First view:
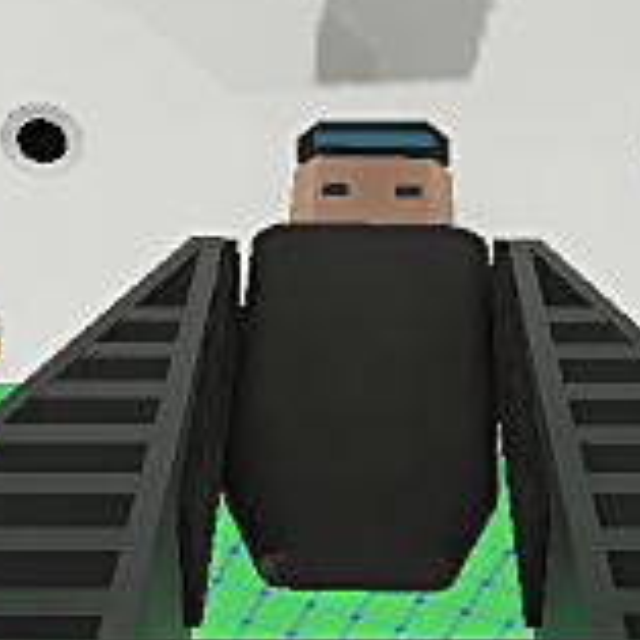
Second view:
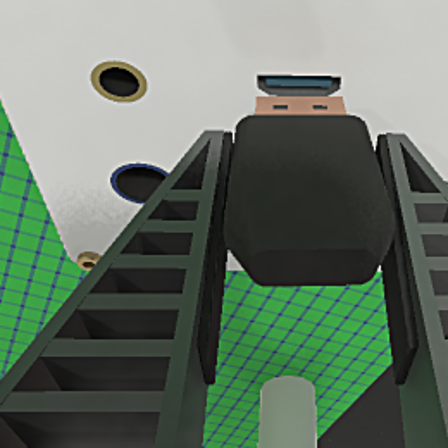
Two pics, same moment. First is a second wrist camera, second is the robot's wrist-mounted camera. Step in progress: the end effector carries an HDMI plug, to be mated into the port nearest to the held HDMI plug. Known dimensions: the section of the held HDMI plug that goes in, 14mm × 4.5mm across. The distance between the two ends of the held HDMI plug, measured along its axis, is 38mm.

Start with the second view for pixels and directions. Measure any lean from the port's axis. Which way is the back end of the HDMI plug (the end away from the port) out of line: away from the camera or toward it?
Toward it

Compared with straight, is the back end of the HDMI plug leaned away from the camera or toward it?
Toward the camera

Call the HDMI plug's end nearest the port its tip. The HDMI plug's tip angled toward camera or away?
away

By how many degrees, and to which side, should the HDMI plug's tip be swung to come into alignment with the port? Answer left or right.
2.2 degrees, right

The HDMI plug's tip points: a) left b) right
a

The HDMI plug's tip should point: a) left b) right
b
